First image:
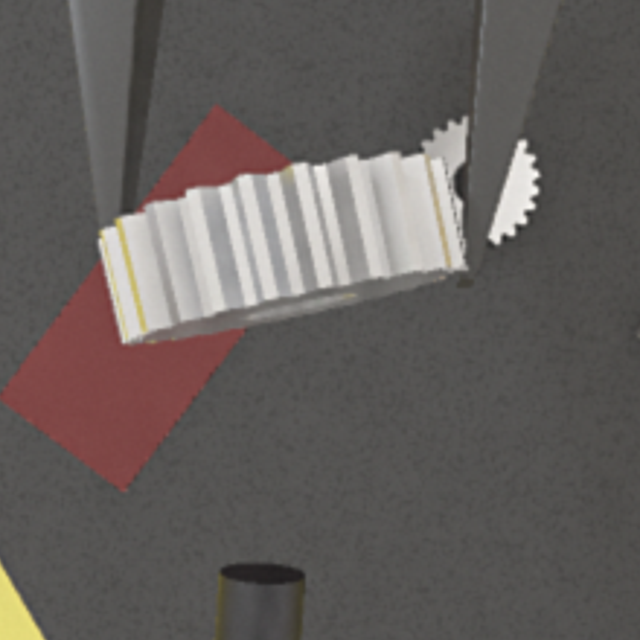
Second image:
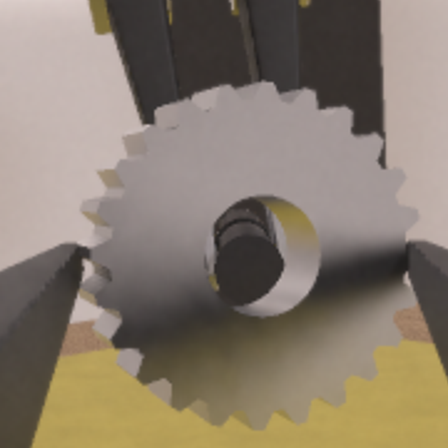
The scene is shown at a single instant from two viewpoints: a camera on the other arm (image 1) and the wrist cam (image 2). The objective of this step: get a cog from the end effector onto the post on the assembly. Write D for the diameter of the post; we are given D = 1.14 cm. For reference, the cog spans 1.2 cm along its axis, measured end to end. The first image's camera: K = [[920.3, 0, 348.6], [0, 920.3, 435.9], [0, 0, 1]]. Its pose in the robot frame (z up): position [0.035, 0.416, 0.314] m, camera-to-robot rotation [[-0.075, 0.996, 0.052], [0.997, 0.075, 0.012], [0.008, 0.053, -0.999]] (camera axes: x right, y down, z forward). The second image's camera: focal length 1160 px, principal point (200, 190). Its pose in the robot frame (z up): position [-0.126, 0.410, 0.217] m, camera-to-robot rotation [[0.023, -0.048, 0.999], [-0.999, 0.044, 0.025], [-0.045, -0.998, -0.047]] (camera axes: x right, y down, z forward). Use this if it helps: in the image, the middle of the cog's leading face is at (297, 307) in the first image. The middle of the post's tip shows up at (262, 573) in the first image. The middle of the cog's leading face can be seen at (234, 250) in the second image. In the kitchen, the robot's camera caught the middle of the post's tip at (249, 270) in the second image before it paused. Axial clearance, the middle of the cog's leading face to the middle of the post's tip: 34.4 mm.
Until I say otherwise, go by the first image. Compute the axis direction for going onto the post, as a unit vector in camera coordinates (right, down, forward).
[-0.08, 0.99, 0.10]

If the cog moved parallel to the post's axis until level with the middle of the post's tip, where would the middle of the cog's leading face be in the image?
(278, 584)

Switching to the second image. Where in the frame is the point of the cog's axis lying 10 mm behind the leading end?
(257, 255)

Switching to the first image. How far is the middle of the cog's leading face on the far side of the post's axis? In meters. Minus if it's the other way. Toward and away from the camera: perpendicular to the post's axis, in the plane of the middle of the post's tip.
-0.0053

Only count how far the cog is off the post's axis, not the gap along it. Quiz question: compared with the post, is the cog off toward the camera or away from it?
Toward it

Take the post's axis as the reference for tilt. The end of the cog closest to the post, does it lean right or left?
It leans right.

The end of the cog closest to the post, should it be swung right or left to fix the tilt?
It should be swung left.

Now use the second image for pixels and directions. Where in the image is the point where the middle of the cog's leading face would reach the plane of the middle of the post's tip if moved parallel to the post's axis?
(233, 238)

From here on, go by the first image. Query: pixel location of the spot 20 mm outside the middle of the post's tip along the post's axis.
(273, 420)

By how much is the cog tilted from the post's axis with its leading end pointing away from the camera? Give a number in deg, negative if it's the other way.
-2

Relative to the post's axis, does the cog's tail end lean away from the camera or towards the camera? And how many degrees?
away, 2°

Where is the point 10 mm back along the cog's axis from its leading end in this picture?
(279, 225)

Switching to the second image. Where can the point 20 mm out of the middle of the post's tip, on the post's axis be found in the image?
(251, 280)

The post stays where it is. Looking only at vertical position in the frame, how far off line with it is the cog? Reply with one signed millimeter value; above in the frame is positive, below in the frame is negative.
+5.0 mm

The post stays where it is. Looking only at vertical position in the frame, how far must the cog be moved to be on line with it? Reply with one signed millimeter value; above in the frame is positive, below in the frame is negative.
-5.0 mm

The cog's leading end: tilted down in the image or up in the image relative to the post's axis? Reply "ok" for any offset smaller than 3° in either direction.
ok
